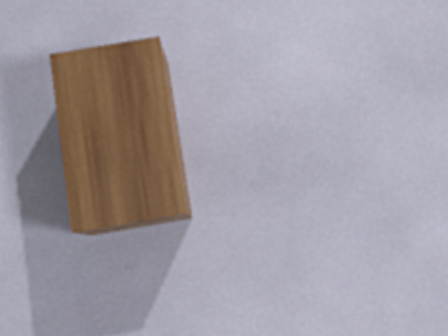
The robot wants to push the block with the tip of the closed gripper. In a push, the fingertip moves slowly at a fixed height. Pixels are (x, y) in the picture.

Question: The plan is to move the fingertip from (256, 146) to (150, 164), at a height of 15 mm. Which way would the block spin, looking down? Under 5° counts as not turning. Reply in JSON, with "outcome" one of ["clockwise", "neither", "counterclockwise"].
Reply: {"outcome": "clockwise"}
